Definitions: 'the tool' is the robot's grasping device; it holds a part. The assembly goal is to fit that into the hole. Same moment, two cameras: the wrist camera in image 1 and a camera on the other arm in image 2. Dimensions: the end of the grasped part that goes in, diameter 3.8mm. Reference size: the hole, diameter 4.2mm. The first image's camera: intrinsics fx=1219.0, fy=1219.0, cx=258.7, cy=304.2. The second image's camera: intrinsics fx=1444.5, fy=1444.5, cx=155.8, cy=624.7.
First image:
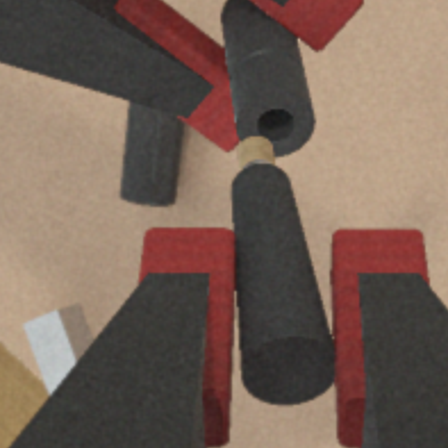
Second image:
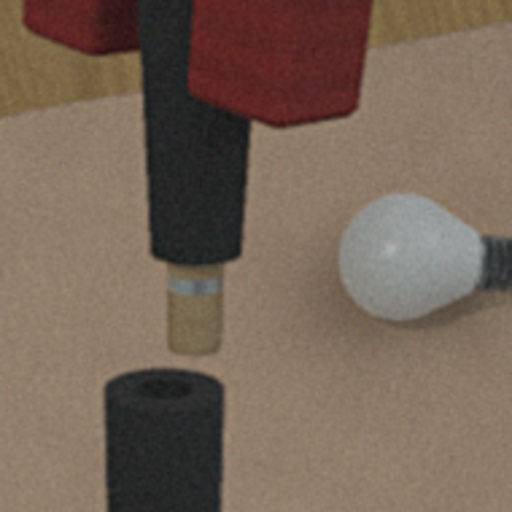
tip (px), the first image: x=255, y=150
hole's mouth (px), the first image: x=275, y=124
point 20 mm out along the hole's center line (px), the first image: x=297, y=243
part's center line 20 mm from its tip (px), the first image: x=274, y=274
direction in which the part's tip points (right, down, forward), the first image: [-0.09, -0.67, 0.73]
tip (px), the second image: x=194, y=347
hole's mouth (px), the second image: x=164, y=388
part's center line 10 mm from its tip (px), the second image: x=196, y=200
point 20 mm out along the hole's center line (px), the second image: x=165, y=92
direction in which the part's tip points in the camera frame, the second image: [0.00, 0.87, 0.50]
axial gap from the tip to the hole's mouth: 4 mm
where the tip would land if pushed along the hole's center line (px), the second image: x=194, y=396
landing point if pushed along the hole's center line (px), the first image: x=252, y=130
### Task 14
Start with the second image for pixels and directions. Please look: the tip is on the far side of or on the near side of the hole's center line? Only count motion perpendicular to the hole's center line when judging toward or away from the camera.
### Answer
near side
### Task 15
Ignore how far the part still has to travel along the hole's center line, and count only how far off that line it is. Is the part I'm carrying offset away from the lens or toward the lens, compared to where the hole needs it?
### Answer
It's offset toward the lens.
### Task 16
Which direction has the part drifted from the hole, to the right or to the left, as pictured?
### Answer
It has drifted to the right.
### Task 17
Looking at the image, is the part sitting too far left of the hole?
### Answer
No
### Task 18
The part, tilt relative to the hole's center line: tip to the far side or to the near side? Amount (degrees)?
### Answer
0 degrees
